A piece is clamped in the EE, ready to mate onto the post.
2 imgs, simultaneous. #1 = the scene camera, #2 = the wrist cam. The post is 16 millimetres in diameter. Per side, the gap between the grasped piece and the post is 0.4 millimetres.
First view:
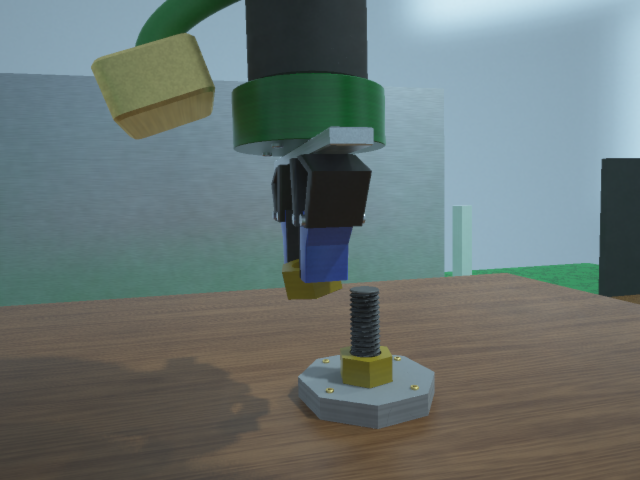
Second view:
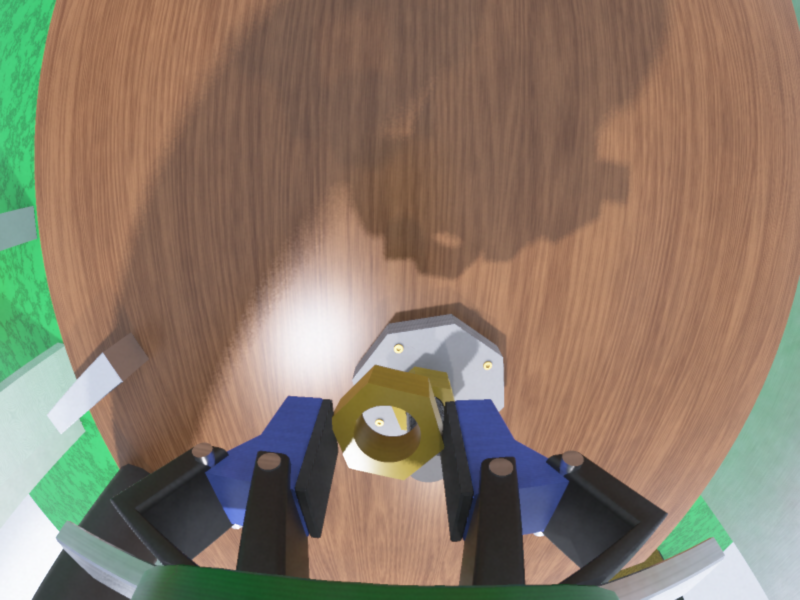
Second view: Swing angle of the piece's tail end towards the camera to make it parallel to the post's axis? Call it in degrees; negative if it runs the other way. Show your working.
Leading end at (391, 411)
10 mm back along its center line: (388, 428)
If it were straight, that would be at (390, 434)
The difference has a component of 5.6 px closer to the camera
At about 2.85 px/mm, that's 5.6 / 2.85 = 2.0 mm
Its tail end leans asin(2.0 / 10) = 12° that way, so its leading end points farther from the camera
So: -12
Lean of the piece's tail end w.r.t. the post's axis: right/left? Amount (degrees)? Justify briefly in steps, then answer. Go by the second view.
Leading end at (391, 411)
10 mm back along its center line: (388, 428)
If it were straight, that would be at (390, 434)
The difference has a component of 1.8 px left
At about 3.89 px/mm, that's 1.8 / 3.89 = 0.5 mm
Its tail end leans asin(0.5 / 10) = 3° that way, so its leading end points right
So: Left, 3 degrees
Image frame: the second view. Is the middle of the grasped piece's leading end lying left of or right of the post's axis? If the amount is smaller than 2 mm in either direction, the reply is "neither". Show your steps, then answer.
Leading end at (391, 411), post at (430, 469)
Gap along the axis ≈ 4.1 mm
Pushed straight on, it lands at (391, 402)
Its miss has a component of 36.0 px left
Scale that way ≈ 3.17 px/mm
Offset = 36.0 / 3.17 = 11.4 mm
So: Left
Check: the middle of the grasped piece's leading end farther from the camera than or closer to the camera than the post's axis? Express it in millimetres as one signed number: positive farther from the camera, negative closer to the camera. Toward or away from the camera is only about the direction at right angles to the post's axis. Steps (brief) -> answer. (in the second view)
The second view: leading end at (391, 411), post at (430, 469)
The first view: leading end at (314, 289), post at (364, 288)
Let g be the gap along the axis, d the offset away from the second view's camera, and s the offset to the right in the second view
s ≈ -11.4 mm
In the second view it looks -17.5 mm out along the axis: 0.75 g + 0.66 d + 0.04 s = -17.5
In the first view it looks -23.5 mm across the axis (right is positive): 0.92 d - 0.39 s = -23.5
Solving: g = 4.0 mm, d = -30.4 mm
So: -30.4
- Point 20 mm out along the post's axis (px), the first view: (363, 250)
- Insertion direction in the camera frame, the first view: [0.02, 1.00, 0.07]
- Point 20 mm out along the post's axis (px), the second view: (434, 516)
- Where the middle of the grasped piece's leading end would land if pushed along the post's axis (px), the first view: (315, 298)
